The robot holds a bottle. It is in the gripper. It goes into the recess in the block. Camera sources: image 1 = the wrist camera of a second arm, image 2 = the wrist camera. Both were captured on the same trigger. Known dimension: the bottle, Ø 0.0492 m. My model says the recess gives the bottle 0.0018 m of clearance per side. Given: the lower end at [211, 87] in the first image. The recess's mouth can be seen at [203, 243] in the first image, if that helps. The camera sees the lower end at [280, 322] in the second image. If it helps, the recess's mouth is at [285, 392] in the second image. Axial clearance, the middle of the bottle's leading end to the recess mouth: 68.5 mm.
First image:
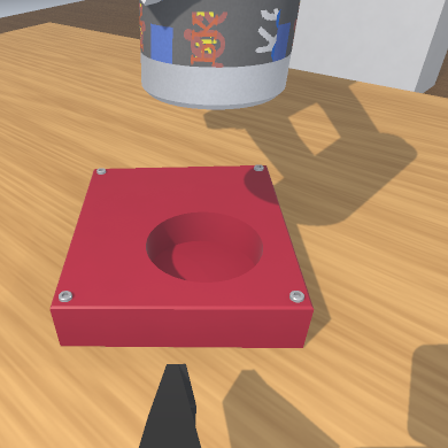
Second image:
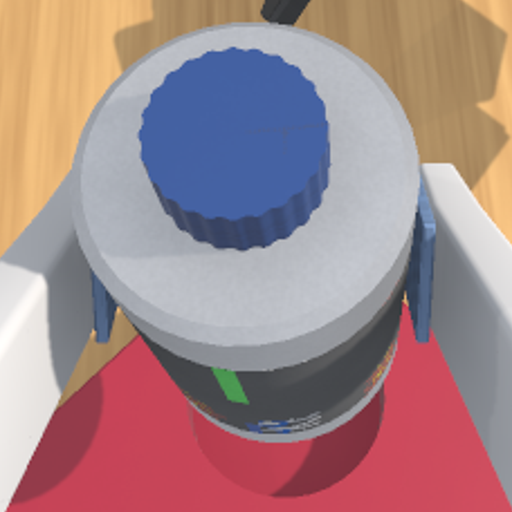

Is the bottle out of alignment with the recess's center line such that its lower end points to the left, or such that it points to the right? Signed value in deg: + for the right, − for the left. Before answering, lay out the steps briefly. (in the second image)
Lower end at [280, 322]
50 mm back along its center line: [261, 245]
If it were straight, that would be at [274, 244]
The difference has a component of 12.9 px to the left
At about 5.98 px/mm, that's 12.9 / 5.98 = 2.2 mm
Its upper end leans asin(2.2 / 50) = 3° that way, so its lower end points to the right
=> +3
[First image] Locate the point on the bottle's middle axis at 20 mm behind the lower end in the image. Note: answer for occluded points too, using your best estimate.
[216, 22]
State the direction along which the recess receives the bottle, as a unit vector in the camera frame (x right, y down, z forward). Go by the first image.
[0.05, 0.75, 0.65]
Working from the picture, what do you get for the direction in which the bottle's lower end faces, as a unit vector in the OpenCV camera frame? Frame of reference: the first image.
[0.02, 0.77, 0.63]
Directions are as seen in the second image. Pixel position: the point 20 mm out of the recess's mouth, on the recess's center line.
[284, 376]
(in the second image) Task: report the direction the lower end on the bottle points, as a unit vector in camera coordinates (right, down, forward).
[0.07, 0.45, 0.89]
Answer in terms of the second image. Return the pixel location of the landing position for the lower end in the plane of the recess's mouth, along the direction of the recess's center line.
[285, 389]
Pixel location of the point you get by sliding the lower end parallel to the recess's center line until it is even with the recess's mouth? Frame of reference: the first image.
[205, 244]
